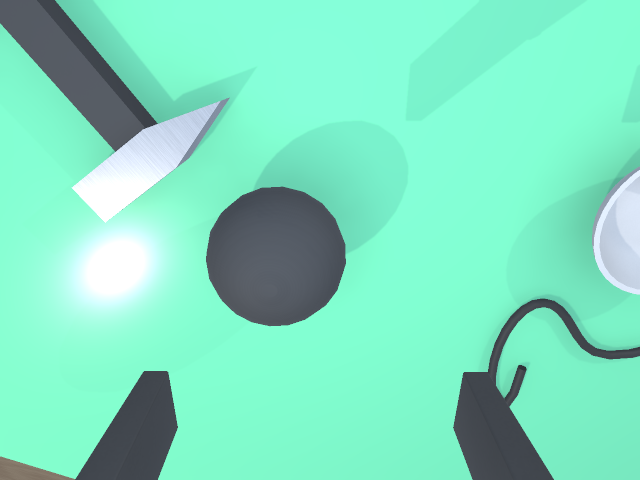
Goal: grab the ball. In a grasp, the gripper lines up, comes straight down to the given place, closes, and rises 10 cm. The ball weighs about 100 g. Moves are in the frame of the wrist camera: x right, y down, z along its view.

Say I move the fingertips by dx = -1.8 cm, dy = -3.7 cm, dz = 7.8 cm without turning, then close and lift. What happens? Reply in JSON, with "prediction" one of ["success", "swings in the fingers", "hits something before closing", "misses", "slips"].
{"prediction": "success"}

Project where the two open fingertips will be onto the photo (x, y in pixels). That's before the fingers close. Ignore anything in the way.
(192, 263) and (367, 264)

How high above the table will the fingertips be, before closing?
3.8 cm

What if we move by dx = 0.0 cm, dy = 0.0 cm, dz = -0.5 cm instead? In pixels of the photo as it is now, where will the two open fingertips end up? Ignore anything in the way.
(167, 407) and (463, 407)

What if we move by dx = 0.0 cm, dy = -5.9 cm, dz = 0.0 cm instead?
(173, 204) and (457, 206)

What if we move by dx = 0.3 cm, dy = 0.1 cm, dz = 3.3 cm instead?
(212, 369) and (437, 370)

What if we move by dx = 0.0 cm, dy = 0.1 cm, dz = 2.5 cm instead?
(197, 375) and (435, 376)

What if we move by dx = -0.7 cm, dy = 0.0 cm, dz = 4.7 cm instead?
(196, 356) and (402, 357)

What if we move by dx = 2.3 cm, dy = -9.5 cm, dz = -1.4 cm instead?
(240, 64) and (561, 66)

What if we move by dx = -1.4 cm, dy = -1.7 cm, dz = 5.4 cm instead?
(186, 312) and (384, 313)

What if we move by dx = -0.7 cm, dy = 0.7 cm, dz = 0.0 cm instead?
(148, 423) and (433, 423)
